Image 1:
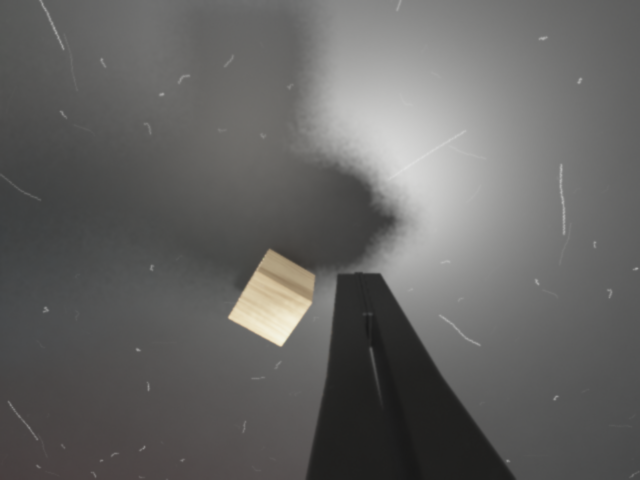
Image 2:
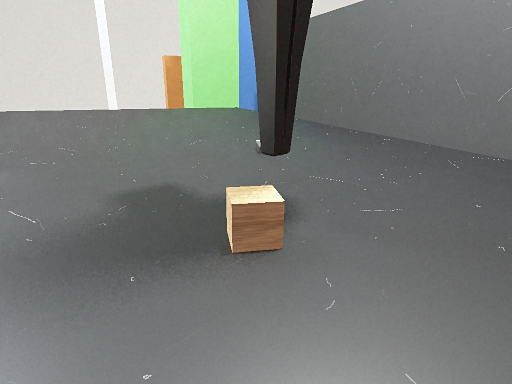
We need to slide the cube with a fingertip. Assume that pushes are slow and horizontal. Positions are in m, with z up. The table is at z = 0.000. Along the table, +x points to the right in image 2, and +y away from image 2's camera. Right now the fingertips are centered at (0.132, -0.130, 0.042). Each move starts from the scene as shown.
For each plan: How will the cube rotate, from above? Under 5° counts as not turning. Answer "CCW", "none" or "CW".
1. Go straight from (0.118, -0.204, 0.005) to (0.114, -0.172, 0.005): CW
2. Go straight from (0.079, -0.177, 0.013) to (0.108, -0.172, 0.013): none
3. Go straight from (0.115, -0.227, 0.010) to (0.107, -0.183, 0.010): CW
